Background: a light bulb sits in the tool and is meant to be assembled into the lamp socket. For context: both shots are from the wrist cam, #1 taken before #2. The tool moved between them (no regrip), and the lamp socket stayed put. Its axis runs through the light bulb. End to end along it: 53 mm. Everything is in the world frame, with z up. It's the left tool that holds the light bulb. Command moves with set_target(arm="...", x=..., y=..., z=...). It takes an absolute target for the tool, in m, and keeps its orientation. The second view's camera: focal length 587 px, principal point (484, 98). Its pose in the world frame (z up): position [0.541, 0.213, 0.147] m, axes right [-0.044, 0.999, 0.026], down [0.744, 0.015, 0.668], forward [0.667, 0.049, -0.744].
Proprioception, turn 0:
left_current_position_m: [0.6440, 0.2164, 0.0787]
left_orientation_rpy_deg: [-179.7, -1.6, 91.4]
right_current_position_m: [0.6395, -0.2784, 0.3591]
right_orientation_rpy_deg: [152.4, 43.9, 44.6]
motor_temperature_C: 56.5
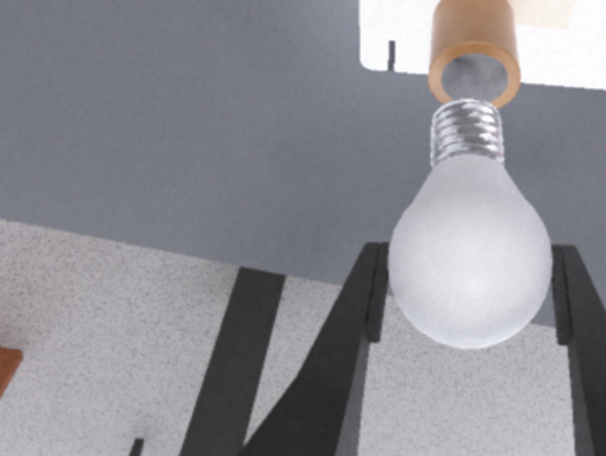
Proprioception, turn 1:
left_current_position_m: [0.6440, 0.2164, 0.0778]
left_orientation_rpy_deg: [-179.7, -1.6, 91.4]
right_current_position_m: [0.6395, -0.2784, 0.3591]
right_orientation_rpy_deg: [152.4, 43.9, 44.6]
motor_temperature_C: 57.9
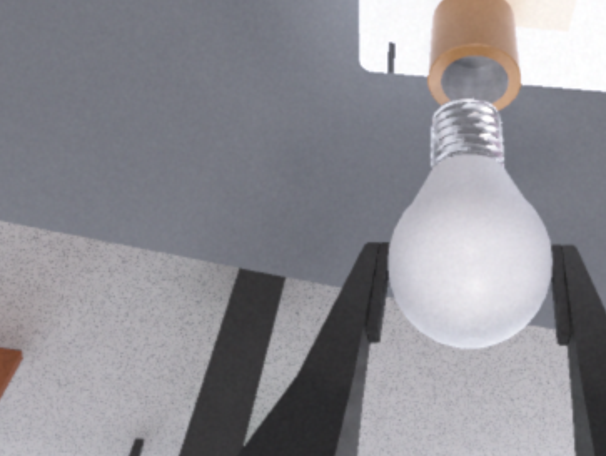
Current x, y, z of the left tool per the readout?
[0.6440, 0.2164, 0.0778]
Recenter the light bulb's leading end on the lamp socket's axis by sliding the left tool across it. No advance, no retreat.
set_target(arm="left", x=0.6438, y=0.2186, z=0.0778)
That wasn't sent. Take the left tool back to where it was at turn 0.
set_target(arm="left", x=0.6440, y=0.2164, z=0.0787)
